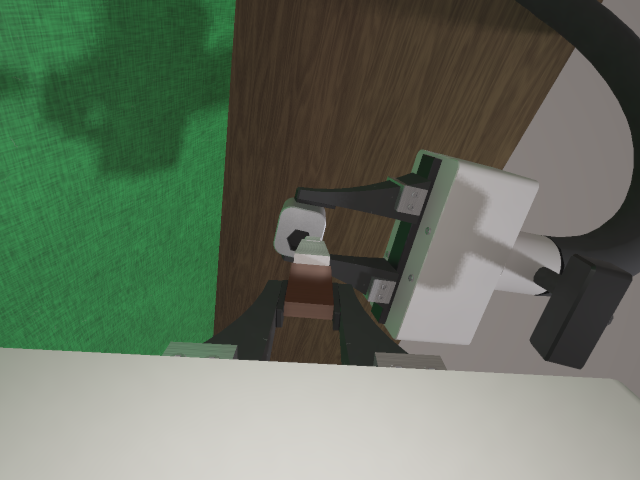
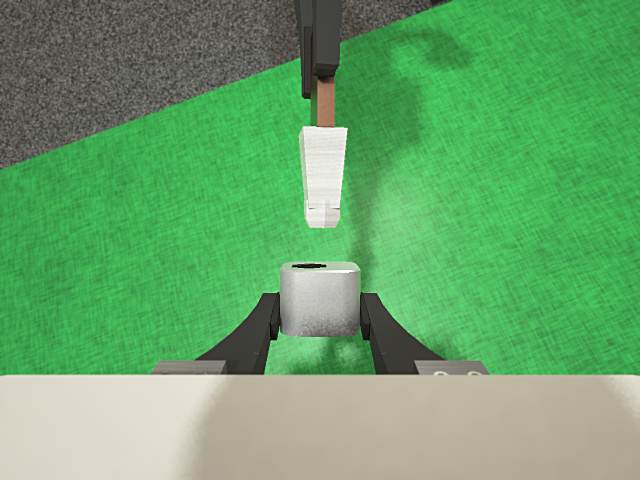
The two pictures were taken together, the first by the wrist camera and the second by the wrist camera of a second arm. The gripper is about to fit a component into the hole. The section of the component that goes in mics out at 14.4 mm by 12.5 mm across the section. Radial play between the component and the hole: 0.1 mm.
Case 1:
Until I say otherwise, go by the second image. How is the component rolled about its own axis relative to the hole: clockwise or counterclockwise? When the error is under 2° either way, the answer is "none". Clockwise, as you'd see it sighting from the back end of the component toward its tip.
Counterclockwise

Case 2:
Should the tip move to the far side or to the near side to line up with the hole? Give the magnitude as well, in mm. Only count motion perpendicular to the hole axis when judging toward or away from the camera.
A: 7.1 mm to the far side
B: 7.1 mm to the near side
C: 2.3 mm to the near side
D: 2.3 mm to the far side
A

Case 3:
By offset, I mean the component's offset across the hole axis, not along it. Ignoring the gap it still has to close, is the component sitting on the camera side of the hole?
Yes

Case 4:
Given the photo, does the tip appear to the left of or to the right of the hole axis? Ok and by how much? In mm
4.9 mm right
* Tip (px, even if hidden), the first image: (312, 245)
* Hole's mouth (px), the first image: (299, 241)
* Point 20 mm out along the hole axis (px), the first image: (297, 253)
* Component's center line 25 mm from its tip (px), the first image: (311, 262)
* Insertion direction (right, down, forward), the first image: [0.00, -0.32, 0.95]
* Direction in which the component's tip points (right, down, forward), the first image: [0.00, -0.32, 0.95]
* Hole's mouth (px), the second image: (309, 265)
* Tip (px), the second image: (321, 227)
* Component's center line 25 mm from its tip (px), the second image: (321, 160)
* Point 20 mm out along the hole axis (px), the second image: (309, 215)
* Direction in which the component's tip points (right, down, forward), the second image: [0.00, 1.00, 0.06]
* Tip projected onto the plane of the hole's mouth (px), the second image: (321, 268)
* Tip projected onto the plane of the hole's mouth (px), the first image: (312, 236)
